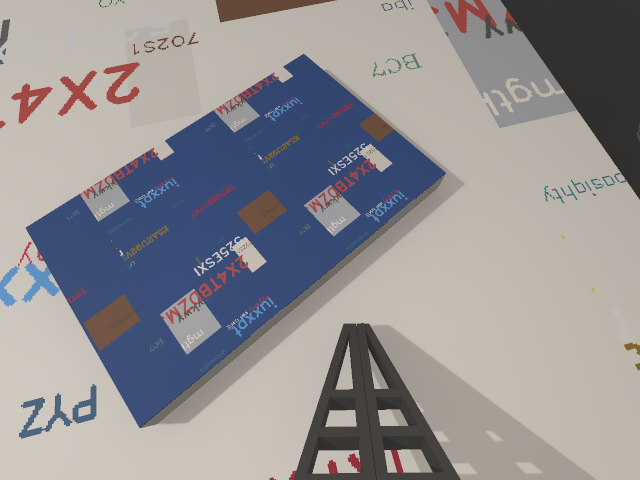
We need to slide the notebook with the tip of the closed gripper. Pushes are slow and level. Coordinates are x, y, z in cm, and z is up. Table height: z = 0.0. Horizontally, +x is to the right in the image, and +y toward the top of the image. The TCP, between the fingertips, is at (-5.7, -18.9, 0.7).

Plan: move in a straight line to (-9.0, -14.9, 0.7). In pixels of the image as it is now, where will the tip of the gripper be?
(266, 224)

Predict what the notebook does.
It slides along with almost no turn.

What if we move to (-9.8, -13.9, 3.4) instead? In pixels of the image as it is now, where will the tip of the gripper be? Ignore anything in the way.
(230, 162)

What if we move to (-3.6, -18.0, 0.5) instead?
(410, 302)
